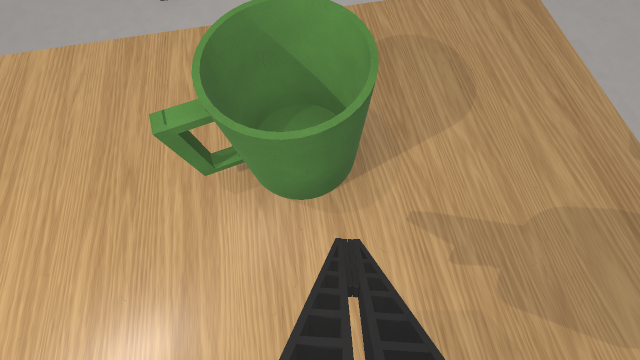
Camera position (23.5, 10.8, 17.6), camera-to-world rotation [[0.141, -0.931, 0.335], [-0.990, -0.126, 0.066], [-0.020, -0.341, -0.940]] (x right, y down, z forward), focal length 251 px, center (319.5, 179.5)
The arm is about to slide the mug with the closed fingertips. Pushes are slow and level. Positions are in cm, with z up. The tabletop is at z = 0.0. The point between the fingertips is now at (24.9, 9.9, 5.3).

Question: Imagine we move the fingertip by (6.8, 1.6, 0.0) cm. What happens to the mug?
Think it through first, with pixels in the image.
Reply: The push goes from (347, 243) to (332, 118).
In the image, it goes mostly up.
The center of mass is at (288, 124). Projected to the push's height, it's at (284, 109).
The push's line passes right of the center of mass.
Pushing up, right of the center of mass, turns it counterclockwise.
Answer: It slides, and turns counterclockwise by about 20° (seen from above).

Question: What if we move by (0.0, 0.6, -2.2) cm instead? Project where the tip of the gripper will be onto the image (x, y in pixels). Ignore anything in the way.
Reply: (332, 245)

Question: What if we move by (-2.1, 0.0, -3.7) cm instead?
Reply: (338, 286)

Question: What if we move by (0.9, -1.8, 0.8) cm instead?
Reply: (391, 226)
